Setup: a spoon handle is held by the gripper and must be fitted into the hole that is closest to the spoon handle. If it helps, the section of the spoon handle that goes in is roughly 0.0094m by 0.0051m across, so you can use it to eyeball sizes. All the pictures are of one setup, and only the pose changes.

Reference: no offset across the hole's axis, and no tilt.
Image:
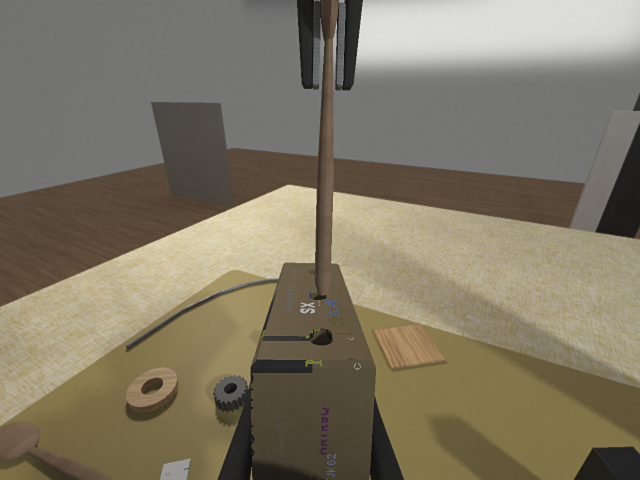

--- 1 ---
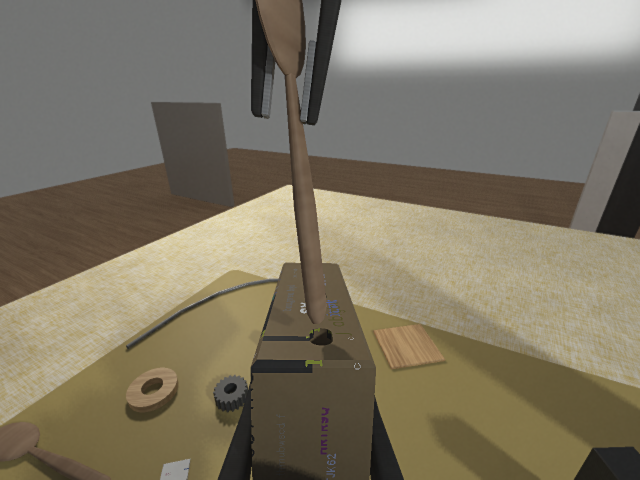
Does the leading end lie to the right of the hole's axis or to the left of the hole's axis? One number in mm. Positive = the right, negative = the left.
-1.1
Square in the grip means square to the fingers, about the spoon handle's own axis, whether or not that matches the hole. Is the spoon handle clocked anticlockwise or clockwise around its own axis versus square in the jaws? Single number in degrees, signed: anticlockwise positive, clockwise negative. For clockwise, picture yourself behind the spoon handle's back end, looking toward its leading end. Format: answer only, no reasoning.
-25.1
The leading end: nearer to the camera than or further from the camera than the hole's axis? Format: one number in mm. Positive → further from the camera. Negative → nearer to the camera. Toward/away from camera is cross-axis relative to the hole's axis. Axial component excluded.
-1.1
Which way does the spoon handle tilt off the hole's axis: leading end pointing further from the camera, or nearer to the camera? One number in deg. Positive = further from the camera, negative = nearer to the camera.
-0.1
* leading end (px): [318, 320]
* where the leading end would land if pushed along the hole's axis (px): [317, 337]
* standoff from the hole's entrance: 6.3 mm

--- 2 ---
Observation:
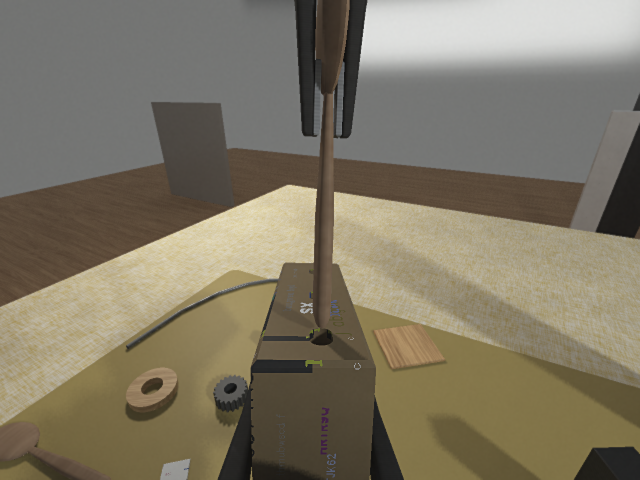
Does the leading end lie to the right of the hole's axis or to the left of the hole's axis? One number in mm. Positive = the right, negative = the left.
-0.2
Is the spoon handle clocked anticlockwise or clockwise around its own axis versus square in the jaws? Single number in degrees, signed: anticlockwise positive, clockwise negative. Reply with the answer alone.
7.0
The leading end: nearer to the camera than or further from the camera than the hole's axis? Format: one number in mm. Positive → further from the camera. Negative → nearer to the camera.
4.1
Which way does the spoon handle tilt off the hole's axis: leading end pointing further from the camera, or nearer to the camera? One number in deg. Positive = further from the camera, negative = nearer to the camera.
-0.5
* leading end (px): [320, 324]
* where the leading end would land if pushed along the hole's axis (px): [320, 330]
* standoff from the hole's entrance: 2.4 mm

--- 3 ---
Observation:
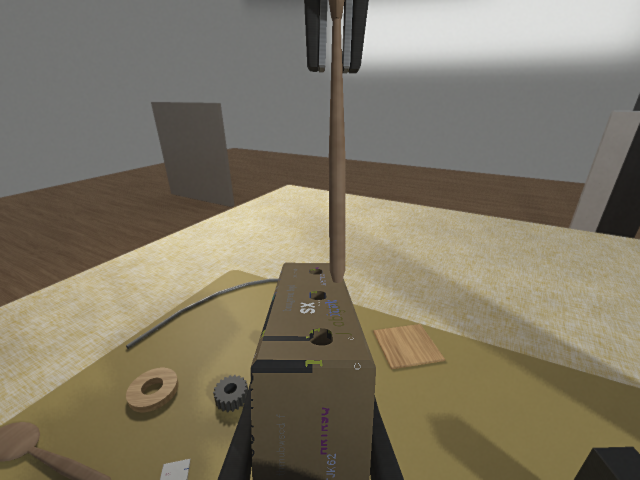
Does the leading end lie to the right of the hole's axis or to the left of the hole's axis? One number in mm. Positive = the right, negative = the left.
5.0
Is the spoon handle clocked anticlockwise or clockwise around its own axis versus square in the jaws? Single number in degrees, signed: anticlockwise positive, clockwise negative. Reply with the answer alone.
-5.2
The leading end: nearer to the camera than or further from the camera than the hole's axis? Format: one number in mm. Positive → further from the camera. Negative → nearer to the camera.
0.3
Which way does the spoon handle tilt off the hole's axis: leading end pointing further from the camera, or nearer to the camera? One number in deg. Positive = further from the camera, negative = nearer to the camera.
1.7
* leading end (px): [337, 280]
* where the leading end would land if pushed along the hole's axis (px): [335, 336]
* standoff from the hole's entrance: 20.1 mm

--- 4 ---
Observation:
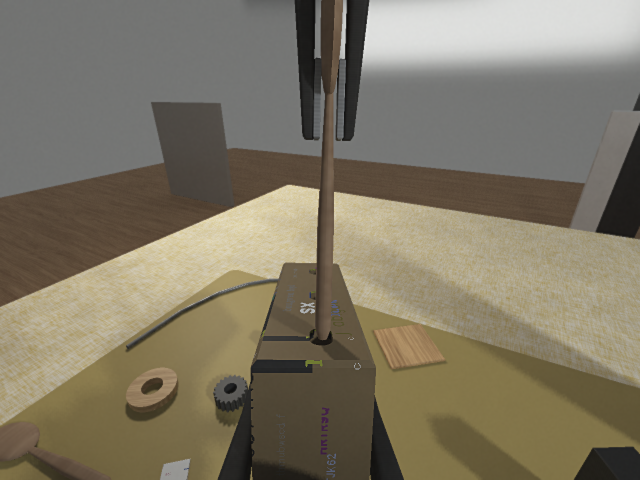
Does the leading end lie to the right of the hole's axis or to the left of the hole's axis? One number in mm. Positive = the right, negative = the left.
0.5
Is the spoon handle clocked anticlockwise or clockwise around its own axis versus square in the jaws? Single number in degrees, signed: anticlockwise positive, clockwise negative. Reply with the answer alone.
0.0
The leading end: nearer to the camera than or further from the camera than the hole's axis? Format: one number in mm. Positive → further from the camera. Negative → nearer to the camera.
-1.2
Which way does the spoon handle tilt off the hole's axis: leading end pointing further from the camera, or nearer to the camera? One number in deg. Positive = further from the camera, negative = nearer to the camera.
0.0
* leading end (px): [322, 336]
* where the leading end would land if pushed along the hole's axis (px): [322, 338]
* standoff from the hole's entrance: 0.7 mm

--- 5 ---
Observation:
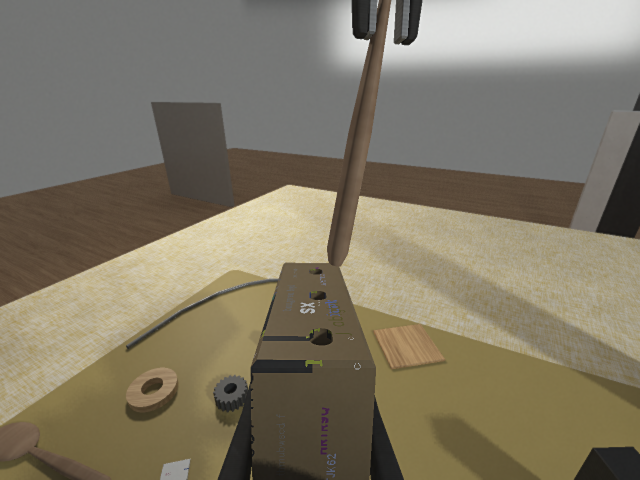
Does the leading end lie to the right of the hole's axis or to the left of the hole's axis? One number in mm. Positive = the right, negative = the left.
3.6
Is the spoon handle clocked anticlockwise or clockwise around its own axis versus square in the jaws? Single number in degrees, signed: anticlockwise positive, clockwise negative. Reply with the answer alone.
0.1
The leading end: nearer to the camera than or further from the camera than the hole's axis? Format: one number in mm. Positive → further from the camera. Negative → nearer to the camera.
-9.4
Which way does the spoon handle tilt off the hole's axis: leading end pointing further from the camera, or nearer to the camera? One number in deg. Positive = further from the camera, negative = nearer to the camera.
-3.4
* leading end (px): [334, 264]
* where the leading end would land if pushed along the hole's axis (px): [331, 351]
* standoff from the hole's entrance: 28.0 mm

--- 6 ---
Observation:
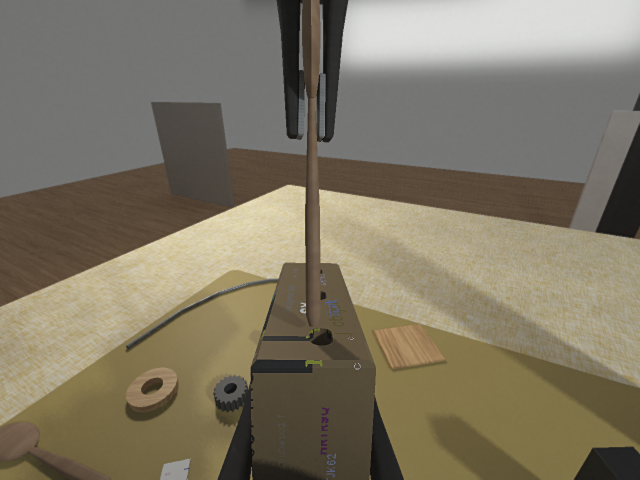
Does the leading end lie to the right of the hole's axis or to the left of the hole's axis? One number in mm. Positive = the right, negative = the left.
-2.8
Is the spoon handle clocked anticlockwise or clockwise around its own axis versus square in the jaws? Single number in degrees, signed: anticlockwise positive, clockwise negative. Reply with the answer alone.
-11.4
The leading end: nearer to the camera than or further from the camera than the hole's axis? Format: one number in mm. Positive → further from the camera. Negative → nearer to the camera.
3.8
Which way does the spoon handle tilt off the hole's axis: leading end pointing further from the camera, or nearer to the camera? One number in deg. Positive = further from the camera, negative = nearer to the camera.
-5.1
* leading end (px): [313, 324]
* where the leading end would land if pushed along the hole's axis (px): [313, 331]
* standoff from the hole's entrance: 2.6 mm

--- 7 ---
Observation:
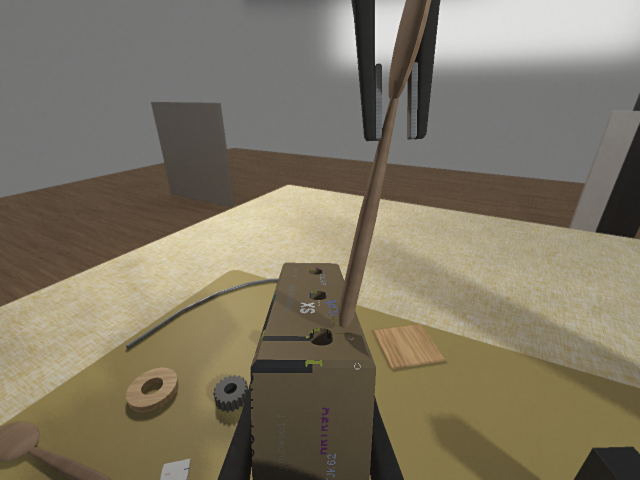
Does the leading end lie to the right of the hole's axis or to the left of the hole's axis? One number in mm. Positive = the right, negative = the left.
7.5
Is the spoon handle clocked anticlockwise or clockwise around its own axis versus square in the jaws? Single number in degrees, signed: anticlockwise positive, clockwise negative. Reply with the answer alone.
2.9
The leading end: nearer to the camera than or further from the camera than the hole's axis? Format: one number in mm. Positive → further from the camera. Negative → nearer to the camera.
3.9
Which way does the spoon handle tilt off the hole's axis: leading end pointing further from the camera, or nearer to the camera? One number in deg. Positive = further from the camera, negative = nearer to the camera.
-1.7
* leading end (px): [343, 324]
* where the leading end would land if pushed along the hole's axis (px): [342, 332]
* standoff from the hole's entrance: 2.9 mm
